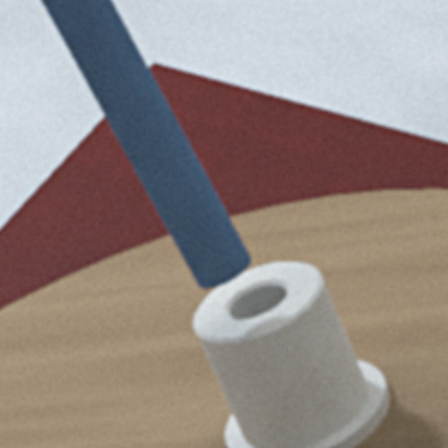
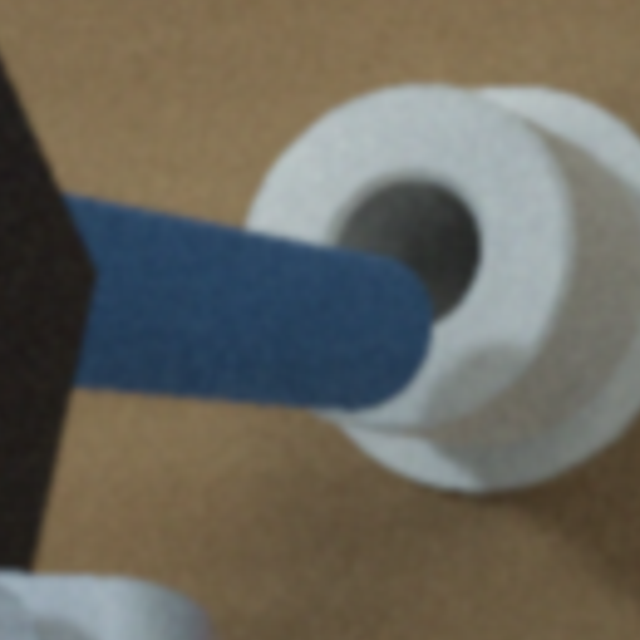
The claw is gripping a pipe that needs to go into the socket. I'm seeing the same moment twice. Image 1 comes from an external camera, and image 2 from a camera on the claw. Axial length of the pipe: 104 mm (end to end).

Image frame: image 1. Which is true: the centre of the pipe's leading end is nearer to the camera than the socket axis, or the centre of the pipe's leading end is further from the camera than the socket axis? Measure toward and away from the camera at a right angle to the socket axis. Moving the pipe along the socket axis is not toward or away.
nearer
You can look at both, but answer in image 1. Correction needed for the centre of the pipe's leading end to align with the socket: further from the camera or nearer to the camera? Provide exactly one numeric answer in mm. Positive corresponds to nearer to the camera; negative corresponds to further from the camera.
-3.4
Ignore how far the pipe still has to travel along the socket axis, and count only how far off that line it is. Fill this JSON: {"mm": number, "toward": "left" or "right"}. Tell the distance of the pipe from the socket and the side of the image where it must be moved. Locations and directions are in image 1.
{"mm": 2.0, "toward": "right"}
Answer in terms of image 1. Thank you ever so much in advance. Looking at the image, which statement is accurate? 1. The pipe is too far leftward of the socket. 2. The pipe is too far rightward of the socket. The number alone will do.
1
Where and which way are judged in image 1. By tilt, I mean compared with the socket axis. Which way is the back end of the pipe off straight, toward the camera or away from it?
Away from the camera, by 2°.
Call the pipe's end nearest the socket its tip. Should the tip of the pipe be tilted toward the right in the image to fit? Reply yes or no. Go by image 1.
no
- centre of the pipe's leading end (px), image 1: (224, 270)
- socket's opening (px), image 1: (256, 299)
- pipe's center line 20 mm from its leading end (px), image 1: (142, 121)
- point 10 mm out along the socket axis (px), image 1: (224, 225)
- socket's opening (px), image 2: (404, 255)
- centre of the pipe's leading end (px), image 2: (360, 333)
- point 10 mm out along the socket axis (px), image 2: (337, 233)
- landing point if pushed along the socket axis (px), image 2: (404, 343)
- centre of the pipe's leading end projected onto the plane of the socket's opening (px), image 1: (245, 319)
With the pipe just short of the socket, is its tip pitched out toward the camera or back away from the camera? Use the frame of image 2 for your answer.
Out toward the camera
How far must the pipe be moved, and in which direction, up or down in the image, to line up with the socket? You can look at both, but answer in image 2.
3.7 mm up
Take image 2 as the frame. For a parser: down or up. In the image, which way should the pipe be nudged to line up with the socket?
up
